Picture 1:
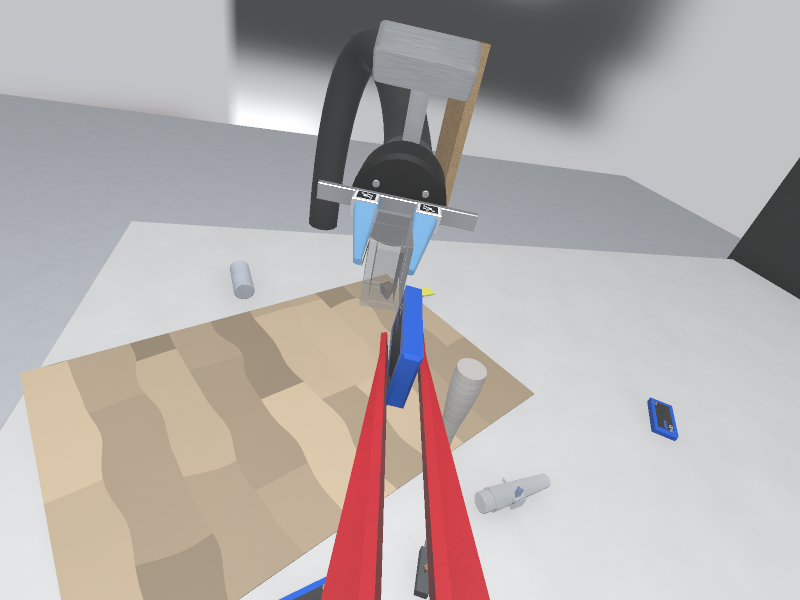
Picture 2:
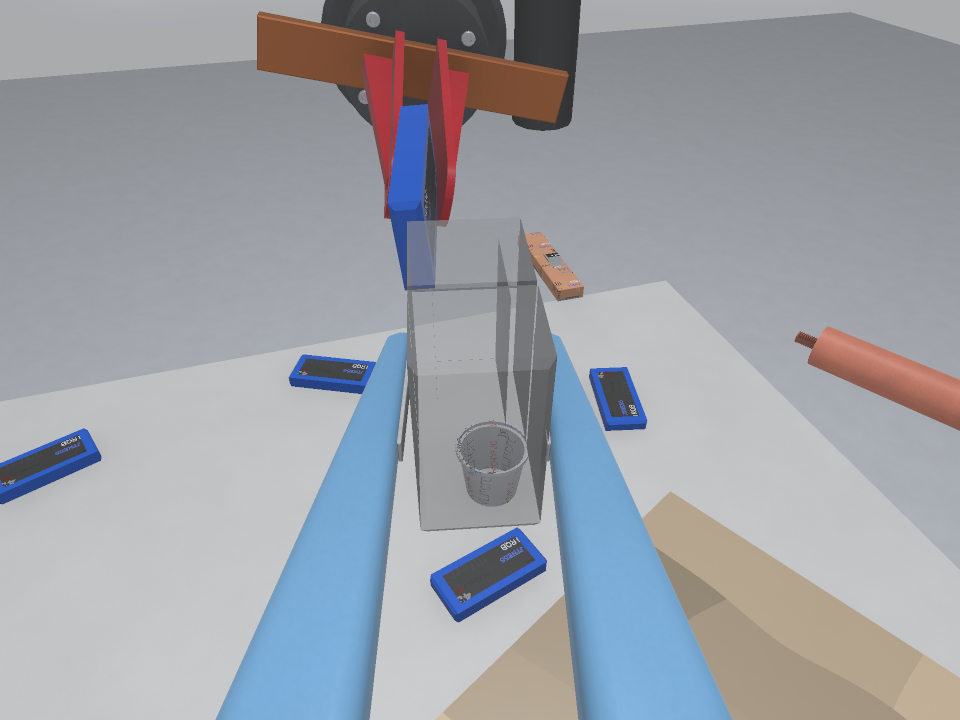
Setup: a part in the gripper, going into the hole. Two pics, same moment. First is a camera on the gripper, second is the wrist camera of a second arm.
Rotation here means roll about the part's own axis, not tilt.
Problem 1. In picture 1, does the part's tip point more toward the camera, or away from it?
away

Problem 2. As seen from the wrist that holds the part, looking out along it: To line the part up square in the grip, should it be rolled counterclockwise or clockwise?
counterclockwise
